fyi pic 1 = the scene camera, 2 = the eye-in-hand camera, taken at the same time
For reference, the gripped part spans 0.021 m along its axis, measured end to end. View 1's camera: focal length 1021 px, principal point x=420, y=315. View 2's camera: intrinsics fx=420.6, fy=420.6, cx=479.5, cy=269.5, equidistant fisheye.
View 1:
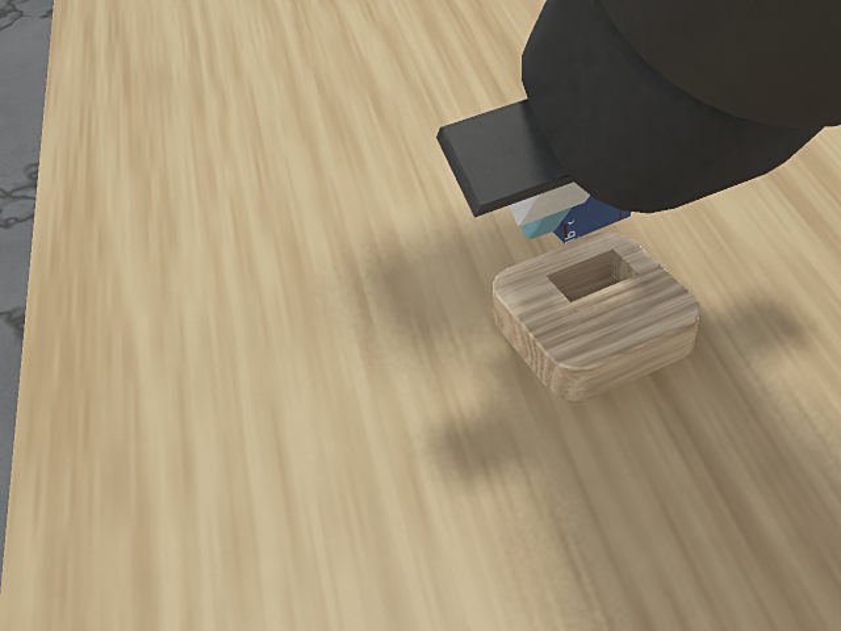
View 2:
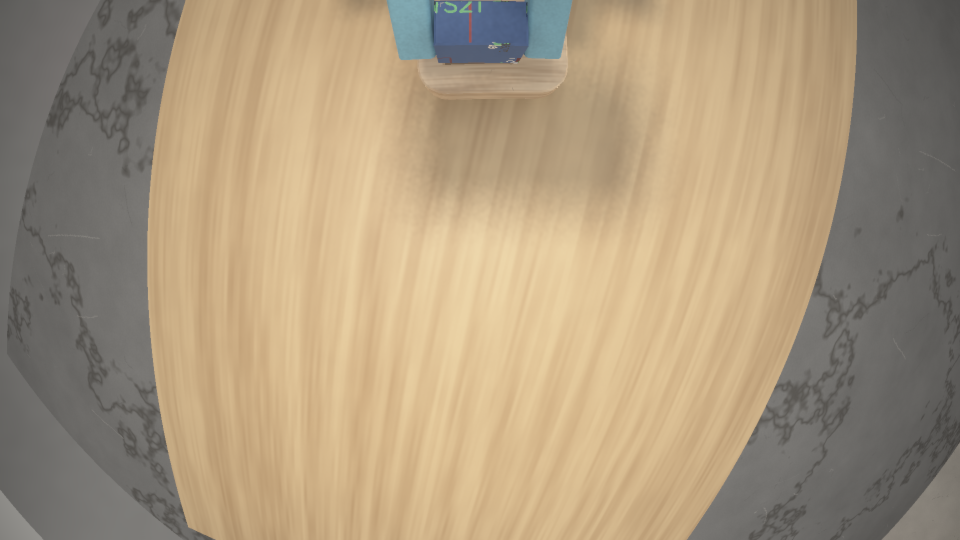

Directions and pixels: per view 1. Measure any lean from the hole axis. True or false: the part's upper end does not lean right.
true
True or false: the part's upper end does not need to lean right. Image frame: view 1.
false
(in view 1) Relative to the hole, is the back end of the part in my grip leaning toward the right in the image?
No
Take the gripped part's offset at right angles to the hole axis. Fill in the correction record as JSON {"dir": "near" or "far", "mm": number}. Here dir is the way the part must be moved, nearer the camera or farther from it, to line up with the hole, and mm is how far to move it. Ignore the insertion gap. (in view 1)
{"dir": "near", "mm": 4.3}
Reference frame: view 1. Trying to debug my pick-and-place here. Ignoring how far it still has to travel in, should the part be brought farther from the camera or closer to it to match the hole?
Closer
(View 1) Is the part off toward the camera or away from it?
away
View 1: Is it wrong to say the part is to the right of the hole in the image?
Yes
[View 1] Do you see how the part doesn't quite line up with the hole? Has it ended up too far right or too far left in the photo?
It's ended up too far left.
